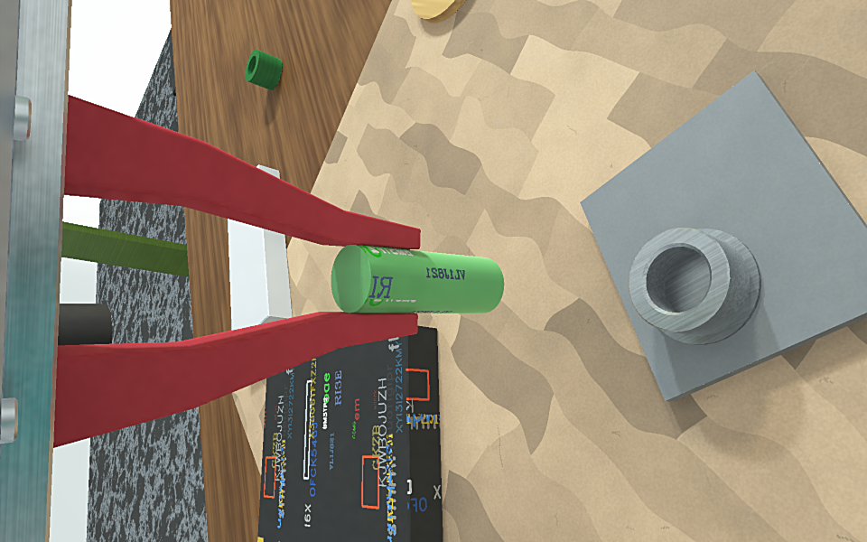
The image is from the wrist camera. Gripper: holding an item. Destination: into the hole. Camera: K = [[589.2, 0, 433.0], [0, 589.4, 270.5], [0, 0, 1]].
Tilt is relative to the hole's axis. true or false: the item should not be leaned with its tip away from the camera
true

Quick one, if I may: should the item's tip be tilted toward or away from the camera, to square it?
Toward

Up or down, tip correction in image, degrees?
Down 5.7°

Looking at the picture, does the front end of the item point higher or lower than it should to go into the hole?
higher

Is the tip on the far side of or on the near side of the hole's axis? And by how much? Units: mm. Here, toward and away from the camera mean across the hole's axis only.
far side, 22.1 mm

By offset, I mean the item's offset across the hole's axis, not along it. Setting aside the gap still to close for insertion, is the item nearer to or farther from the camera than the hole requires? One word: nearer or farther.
farther

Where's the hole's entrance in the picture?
(674, 278)

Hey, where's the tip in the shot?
(482, 285)

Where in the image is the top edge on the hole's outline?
(683, 246)

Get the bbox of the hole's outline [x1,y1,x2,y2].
[644, 246, 708, 312]

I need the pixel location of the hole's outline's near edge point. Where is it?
(707, 285)

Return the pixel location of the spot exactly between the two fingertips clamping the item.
(405, 280)

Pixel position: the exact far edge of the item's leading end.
(463, 279)

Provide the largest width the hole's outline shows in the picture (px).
68 px

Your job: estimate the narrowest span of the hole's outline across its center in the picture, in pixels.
62 px

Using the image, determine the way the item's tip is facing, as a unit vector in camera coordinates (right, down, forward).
[0.73, 0.05, 0.68]

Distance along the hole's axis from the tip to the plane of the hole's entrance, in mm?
39.9 mm

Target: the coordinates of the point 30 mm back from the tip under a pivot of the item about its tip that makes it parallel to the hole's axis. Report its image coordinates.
(373, 262)

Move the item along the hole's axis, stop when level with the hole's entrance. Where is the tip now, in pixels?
(587, 307)
